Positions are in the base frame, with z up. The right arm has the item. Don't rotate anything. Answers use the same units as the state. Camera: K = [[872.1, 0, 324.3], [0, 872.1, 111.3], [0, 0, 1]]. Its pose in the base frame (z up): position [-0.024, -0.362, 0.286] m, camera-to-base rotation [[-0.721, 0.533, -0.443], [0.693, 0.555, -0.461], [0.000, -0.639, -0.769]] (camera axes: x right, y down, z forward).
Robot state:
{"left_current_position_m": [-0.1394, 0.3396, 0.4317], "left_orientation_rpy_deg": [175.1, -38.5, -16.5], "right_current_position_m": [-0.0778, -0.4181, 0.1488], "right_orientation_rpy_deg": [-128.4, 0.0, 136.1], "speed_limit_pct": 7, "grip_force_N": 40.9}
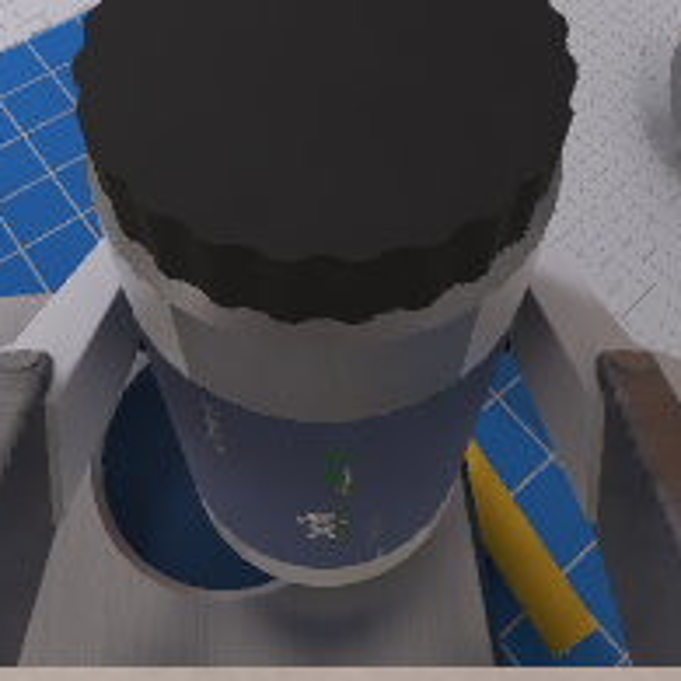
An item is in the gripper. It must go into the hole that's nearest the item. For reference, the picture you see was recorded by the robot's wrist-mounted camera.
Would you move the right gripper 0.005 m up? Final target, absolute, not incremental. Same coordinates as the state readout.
[-0.0778, -0.4181, 0.1538]
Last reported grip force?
40.9 N
